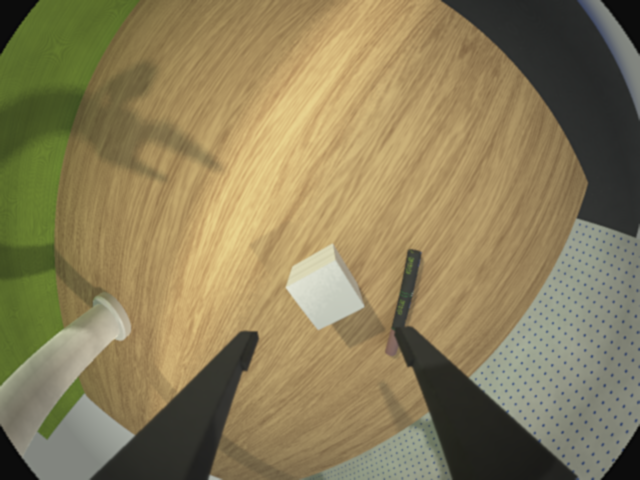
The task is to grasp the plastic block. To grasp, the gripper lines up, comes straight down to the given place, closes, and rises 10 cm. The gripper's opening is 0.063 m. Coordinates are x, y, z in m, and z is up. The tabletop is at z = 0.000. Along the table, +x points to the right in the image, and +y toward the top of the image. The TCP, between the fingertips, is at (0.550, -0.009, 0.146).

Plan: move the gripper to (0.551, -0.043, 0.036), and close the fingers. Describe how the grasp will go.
It's held firmly, and lifts cleanly.

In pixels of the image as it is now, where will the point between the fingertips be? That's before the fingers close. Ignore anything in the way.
(326, 290)

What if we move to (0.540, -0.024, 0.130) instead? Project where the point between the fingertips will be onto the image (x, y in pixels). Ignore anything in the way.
(308, 338)

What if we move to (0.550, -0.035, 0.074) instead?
(324, 304)

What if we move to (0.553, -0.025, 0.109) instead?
(330, 319)

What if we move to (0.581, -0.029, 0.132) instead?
(380, 346)

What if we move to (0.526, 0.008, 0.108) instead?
(284, 269)

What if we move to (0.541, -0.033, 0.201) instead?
(303, 470)

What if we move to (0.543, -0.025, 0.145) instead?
(312, 358)

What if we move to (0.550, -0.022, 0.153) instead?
(326, 367)
